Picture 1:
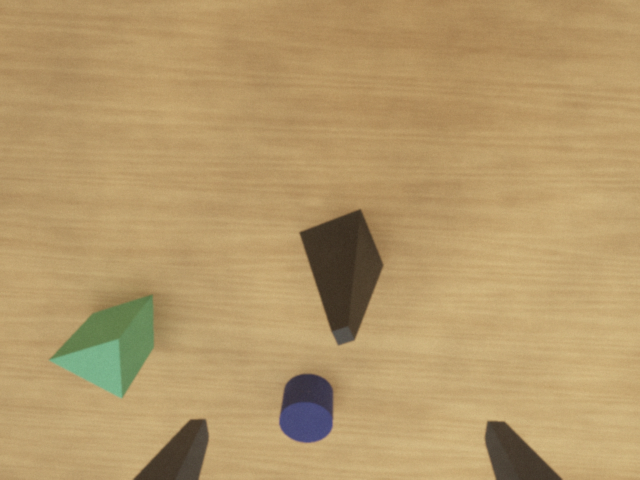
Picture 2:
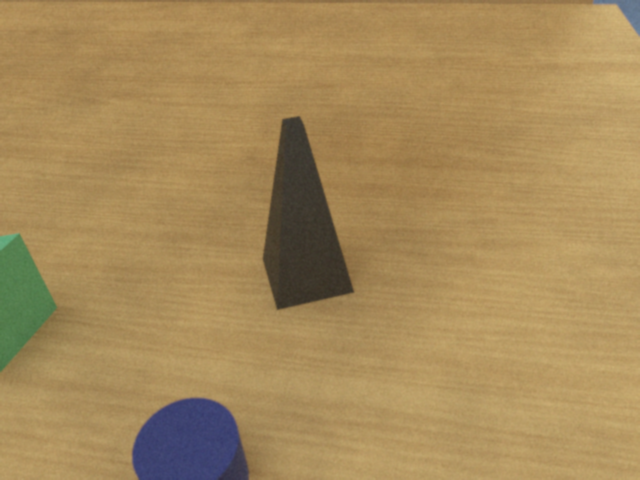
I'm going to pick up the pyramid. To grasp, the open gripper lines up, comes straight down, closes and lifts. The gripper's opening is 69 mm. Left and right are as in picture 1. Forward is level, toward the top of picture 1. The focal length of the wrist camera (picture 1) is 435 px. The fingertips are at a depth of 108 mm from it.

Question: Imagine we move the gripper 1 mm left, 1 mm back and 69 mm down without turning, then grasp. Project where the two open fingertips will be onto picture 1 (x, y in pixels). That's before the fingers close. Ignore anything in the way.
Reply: [254, 291] and [429, 290]

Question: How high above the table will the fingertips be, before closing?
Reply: 51 mm

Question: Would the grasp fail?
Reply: No.
